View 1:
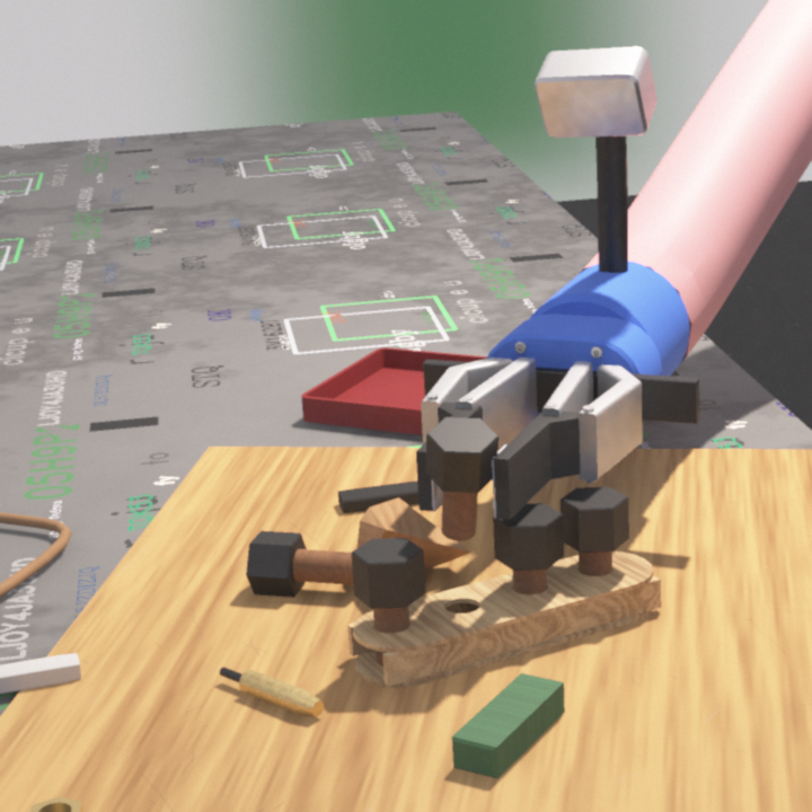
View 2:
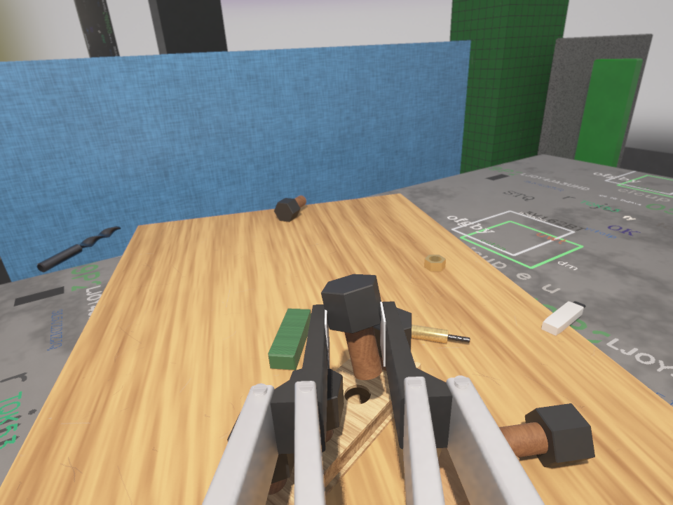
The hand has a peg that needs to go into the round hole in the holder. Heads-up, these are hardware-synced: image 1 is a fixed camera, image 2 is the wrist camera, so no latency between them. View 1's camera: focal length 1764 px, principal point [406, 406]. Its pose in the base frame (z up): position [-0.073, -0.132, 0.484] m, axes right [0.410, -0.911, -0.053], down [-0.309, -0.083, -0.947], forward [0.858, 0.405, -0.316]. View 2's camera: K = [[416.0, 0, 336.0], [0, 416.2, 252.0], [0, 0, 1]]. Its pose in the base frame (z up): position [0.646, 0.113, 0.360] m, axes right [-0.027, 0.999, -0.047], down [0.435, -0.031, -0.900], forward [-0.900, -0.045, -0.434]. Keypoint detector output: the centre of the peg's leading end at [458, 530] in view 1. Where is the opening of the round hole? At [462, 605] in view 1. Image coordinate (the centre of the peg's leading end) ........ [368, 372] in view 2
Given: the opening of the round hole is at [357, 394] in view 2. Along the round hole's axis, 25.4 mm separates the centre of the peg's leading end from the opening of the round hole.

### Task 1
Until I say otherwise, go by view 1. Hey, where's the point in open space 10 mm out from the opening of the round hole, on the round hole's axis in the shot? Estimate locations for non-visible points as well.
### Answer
[461, 581]

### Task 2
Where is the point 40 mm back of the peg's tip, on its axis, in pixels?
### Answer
[462, 443]

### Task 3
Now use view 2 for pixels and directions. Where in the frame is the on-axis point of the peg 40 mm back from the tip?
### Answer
[350, 291]

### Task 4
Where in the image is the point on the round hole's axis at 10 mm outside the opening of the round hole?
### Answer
[356, 379]

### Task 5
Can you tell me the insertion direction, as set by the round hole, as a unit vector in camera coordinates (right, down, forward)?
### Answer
[0.05, 0.90, 0.43]

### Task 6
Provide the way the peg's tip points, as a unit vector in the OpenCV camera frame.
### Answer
[0.21, 0.95, 0.23]

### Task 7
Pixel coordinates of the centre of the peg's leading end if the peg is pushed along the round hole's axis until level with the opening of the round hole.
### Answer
[368, 412]

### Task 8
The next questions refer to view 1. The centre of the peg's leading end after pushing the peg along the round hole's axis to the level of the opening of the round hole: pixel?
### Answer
[461, 591]

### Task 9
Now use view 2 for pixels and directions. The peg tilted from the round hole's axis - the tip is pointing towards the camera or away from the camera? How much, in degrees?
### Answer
Towards, 12°

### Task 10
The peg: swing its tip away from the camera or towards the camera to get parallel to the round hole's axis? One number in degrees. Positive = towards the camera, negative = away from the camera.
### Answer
-12

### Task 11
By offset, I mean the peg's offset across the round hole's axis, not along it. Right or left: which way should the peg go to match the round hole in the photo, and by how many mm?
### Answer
Left, 5.5 mm

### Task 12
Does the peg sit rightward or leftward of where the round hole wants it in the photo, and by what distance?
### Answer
Rightward, 5.5 mm

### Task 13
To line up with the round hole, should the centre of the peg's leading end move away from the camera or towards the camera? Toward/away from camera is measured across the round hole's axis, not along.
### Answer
Away

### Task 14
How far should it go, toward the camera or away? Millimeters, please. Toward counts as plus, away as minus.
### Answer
-11.9 mm

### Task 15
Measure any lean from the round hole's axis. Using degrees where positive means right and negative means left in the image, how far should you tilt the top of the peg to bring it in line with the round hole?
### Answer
10°

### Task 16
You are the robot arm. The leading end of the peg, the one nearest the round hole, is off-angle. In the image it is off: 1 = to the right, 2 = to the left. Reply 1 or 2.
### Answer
1
